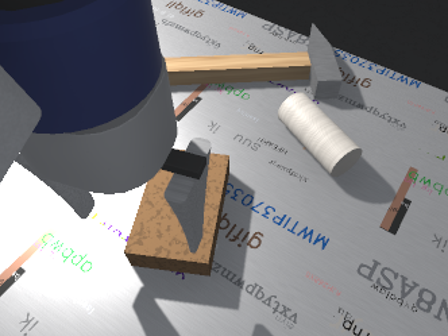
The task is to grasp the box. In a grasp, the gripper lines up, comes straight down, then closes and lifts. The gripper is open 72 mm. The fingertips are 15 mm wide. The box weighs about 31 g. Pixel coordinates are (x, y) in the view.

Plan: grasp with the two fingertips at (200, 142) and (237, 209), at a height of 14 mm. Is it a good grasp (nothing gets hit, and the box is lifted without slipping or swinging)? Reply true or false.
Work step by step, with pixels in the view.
Way in: clear.
The fingers overlap it by 9 mm from their tips.
They meet a corner or a slope.
That's too steep for friction to hold.
Answer: false
